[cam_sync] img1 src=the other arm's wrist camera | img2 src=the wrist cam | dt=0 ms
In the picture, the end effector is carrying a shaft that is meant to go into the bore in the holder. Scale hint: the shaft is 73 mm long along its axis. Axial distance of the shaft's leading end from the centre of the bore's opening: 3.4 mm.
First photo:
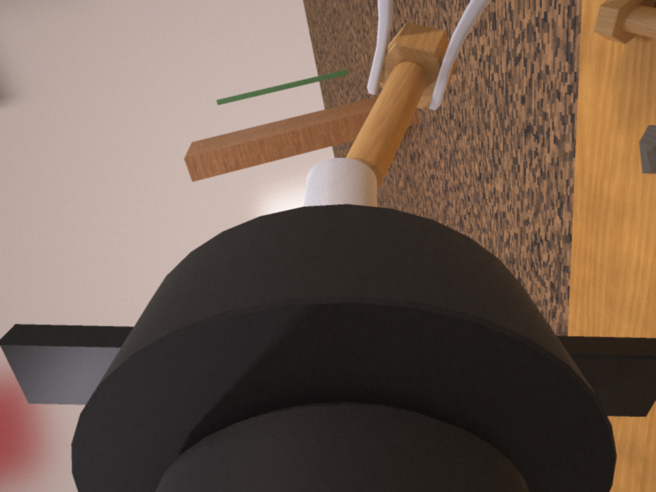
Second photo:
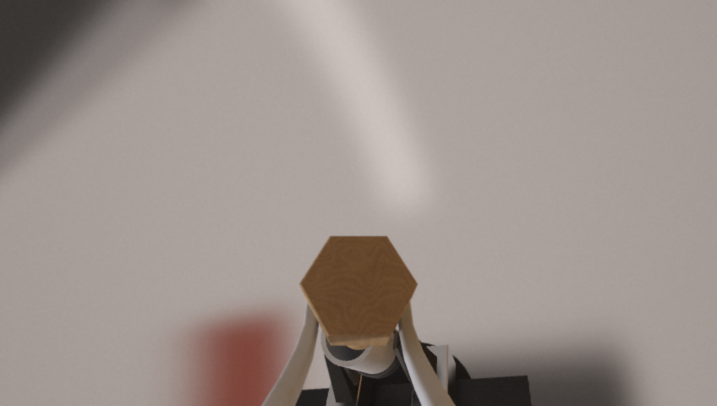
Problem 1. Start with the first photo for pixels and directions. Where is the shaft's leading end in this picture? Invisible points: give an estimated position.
[359, 177]
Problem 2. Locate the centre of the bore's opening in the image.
[341, 182]
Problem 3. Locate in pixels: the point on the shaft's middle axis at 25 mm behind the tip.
[383, 130]
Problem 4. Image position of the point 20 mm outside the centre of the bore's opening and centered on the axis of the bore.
[343, 139]
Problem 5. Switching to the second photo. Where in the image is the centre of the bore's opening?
[347, 336]
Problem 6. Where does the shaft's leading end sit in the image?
[358, 331]
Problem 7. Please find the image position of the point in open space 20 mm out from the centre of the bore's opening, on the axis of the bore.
[327, 328]
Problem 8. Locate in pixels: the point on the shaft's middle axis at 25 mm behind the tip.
[358, 319]
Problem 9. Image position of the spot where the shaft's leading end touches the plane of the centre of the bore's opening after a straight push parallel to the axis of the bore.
[361, 332]
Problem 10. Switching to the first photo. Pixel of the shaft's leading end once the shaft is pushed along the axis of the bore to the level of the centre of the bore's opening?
[359, 185]
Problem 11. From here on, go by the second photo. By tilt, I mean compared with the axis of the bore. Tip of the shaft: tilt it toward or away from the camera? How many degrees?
Toward, 18°
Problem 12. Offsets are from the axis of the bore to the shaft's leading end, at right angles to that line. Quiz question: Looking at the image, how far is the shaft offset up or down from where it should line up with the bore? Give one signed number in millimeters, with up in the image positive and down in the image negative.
+4 mm
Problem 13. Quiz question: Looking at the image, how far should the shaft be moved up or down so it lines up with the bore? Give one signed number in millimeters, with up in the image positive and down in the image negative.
-4 mm
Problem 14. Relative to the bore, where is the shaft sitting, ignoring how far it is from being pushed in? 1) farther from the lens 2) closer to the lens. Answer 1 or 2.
2
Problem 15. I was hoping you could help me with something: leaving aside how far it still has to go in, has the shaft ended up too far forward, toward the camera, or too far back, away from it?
forward
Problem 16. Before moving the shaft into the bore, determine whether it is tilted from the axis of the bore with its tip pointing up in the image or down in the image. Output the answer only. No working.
down
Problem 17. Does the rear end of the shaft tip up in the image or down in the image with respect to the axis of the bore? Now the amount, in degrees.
8° up
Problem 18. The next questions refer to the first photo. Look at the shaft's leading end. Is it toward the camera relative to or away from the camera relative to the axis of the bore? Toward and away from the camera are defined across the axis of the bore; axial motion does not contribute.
away
